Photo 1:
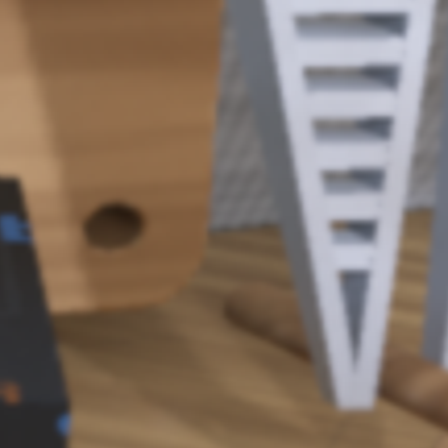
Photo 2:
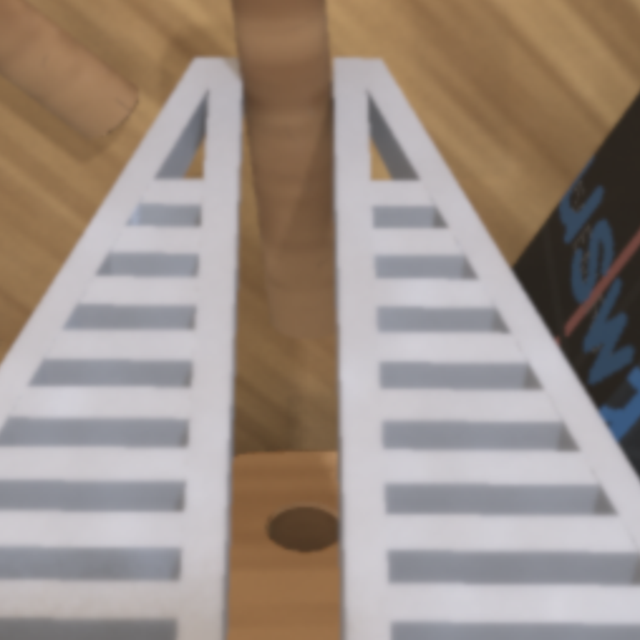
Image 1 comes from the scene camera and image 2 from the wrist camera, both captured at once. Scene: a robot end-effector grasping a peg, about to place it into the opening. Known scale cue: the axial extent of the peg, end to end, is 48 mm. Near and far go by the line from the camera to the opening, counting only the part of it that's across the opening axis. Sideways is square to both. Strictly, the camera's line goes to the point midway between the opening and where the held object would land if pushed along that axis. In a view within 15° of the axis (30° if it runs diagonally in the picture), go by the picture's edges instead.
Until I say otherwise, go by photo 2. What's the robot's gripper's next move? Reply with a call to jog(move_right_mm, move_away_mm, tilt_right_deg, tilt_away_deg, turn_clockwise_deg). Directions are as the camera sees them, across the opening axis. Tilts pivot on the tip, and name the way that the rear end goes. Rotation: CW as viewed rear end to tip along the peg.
jog(0.0, -0.1, 4, 0, -2)

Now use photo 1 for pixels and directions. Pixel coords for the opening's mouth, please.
(114, 228)

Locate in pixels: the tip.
(249, 304)

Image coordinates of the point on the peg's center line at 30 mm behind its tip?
(397, 376)

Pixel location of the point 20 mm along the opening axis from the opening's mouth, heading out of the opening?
(187, 268)

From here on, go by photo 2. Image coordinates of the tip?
(310, 320)

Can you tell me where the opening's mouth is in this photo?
(305, 526)

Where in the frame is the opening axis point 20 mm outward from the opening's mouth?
(307, 418)

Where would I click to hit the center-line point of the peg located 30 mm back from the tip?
(288, 97)

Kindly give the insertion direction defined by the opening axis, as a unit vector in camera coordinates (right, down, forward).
[0.00, 0.71, 0.70]

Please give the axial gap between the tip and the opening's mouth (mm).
35.8 mm

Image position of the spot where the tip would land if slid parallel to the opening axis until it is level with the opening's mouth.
(305, 526)

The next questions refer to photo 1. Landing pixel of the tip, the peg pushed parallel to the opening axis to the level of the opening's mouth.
(114, 228)
